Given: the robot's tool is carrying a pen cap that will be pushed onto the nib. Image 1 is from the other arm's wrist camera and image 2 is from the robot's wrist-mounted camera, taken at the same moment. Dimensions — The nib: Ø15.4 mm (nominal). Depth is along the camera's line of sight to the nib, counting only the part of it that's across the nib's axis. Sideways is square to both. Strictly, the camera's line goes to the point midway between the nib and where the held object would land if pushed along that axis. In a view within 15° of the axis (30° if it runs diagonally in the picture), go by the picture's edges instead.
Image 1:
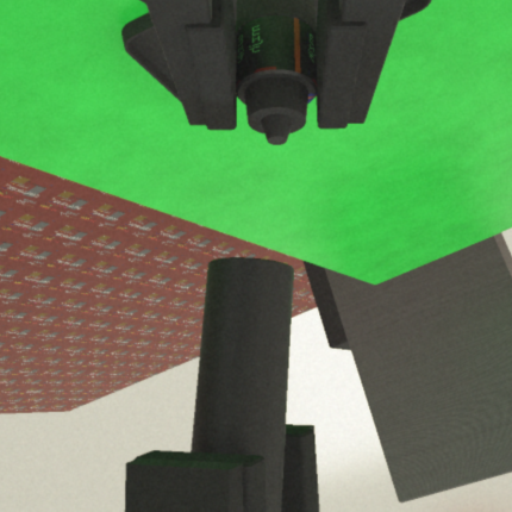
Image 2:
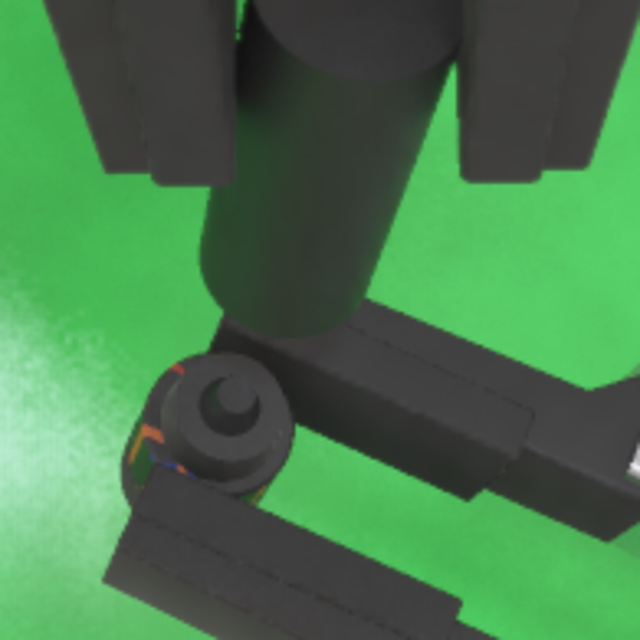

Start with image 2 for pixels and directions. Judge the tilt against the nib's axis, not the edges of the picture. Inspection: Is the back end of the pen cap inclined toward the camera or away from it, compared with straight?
The back end is inclined 3.7° away from the camera.

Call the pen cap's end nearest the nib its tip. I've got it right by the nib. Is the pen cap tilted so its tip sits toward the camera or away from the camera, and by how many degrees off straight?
Tip toward the camera, 3.7°

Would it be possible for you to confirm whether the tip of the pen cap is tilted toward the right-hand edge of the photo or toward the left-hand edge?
It is tilted toward the right-hand edge.

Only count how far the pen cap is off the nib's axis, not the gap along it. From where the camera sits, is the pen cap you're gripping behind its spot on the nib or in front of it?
Behind

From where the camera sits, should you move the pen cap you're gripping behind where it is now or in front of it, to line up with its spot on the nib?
In front
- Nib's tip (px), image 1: (277, 140)
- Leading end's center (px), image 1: (251, 266)
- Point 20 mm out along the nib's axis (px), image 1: (277, 221)
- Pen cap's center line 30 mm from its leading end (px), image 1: (240, 410)
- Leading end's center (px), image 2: (285, 260)
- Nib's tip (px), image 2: (236, 394)
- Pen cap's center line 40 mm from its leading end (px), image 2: (342, 55)
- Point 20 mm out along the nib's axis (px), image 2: (266, 342)
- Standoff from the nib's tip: 30 mm
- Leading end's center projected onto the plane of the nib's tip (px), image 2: (240, 345)
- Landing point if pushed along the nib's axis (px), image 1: (251, 145)

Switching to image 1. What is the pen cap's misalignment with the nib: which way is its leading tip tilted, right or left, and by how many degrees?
Right, 4.0 degrees

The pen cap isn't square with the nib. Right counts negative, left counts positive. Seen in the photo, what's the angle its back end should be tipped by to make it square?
-4.0°

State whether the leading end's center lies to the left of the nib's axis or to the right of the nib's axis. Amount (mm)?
Left, 6 mm

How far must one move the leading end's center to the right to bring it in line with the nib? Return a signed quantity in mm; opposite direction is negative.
6

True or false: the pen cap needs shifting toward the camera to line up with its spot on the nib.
True

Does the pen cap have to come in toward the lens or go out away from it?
in
